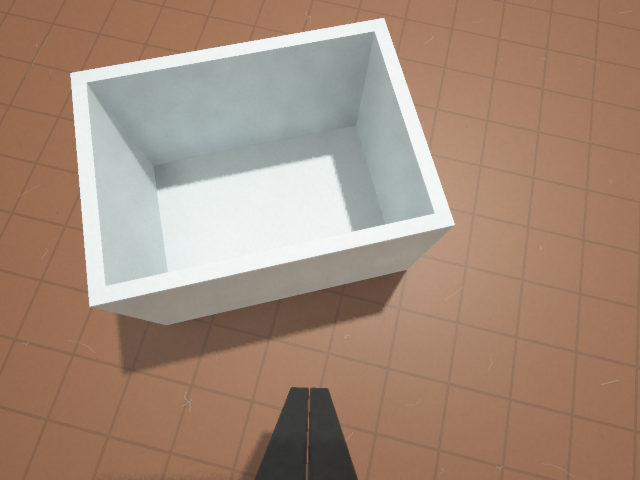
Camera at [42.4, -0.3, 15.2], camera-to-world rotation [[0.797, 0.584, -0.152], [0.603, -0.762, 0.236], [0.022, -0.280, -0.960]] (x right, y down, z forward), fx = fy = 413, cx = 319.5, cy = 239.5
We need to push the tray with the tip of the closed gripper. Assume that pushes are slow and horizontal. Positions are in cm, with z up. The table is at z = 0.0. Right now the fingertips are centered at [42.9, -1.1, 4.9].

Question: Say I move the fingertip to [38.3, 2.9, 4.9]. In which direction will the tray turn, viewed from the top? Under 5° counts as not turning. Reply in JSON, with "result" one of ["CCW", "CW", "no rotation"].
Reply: {"result": "no rotation"}

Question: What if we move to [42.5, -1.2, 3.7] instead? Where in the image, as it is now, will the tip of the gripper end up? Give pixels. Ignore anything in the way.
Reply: [295, 390]

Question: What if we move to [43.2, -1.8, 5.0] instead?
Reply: [299, 441]
